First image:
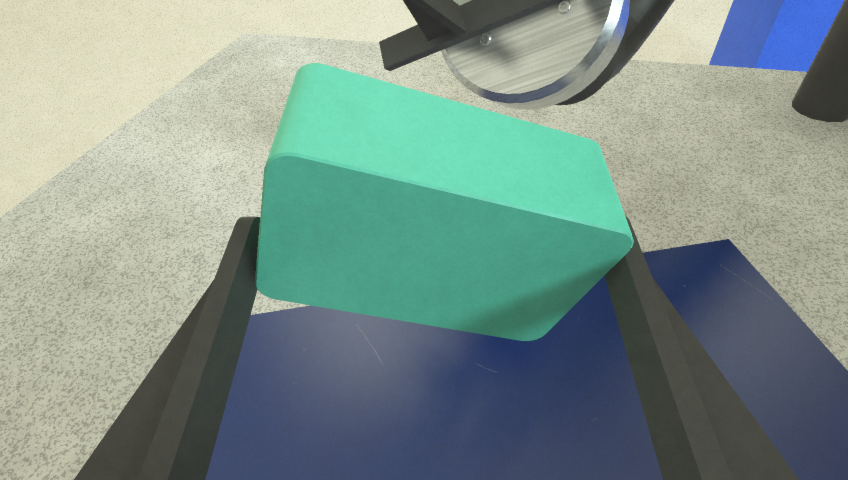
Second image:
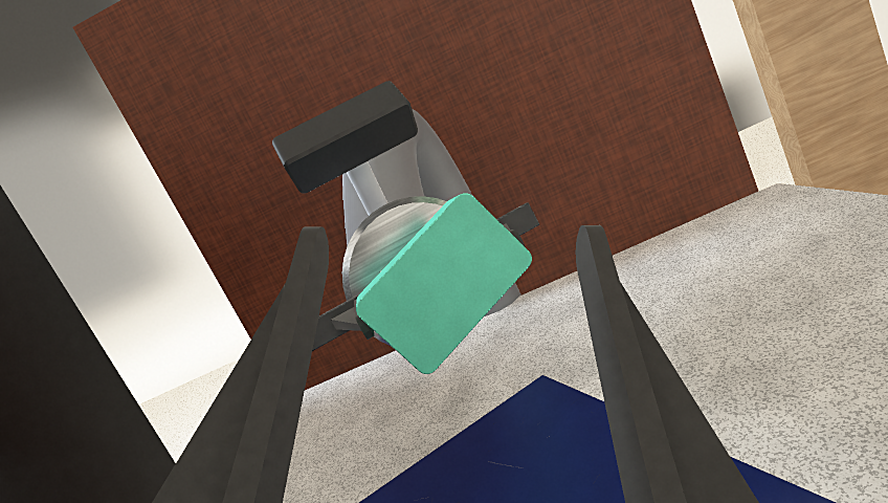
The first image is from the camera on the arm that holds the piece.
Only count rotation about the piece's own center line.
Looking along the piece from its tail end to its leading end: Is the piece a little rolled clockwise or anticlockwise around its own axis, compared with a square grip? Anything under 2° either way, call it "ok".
Clockwise
